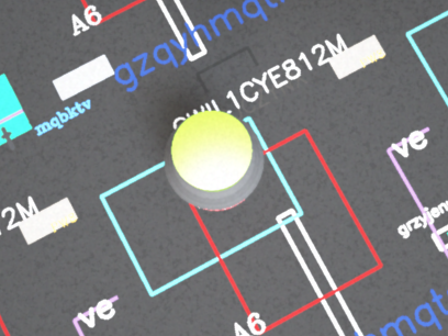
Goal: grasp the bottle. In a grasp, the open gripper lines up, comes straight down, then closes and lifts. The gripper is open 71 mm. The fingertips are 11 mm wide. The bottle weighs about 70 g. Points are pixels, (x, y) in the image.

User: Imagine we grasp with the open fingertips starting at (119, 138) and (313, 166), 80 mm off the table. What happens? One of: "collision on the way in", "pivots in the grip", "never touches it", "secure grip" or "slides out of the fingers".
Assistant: secure grip
